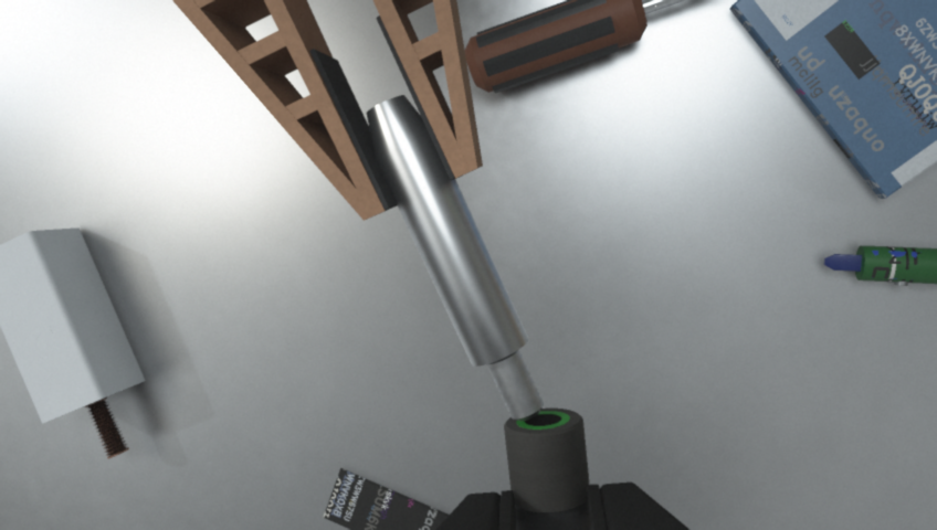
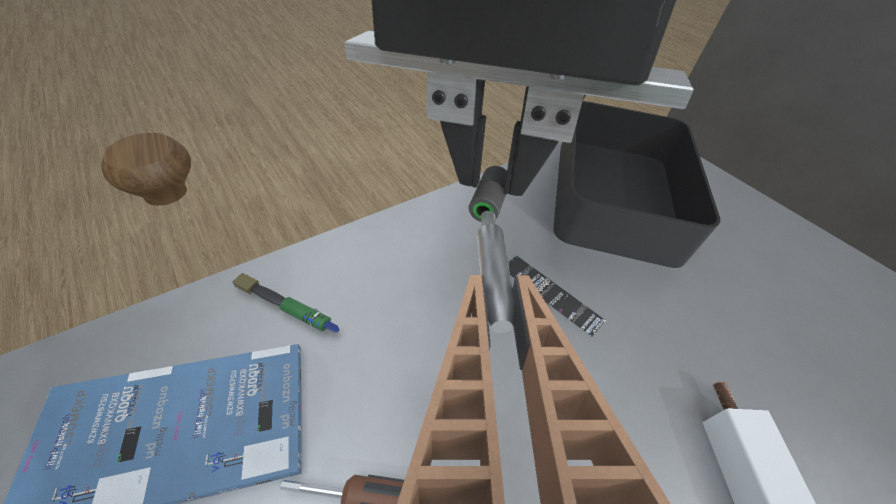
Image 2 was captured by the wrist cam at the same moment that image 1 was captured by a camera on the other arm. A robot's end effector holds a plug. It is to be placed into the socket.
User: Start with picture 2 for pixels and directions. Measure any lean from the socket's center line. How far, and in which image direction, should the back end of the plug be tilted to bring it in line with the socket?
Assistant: 17.5° to the left

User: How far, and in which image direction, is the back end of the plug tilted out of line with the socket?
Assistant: 17.5° to the right

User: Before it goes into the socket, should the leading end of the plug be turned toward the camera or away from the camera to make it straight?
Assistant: toward

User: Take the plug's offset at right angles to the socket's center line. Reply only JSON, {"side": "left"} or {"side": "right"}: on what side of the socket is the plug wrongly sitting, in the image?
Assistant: {"side": "right"}
